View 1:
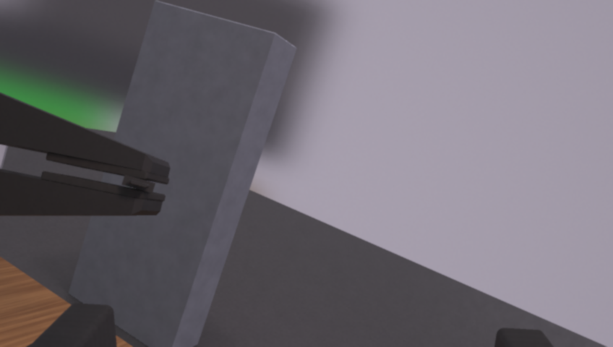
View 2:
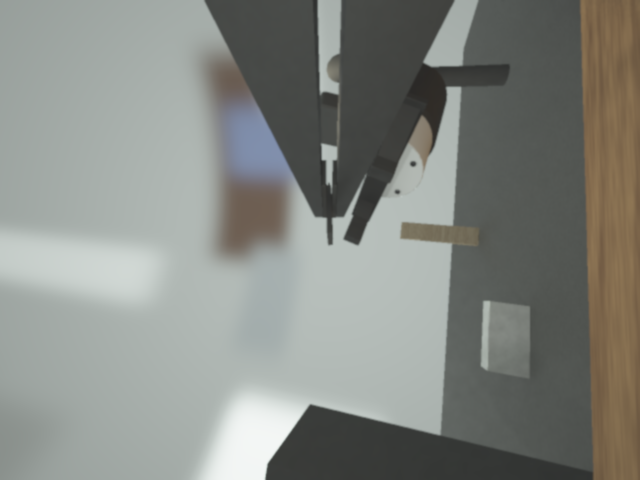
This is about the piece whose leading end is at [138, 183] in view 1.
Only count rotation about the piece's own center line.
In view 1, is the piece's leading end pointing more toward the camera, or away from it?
toward
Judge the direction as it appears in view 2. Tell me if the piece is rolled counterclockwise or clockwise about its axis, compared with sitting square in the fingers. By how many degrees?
4° counterclockwise
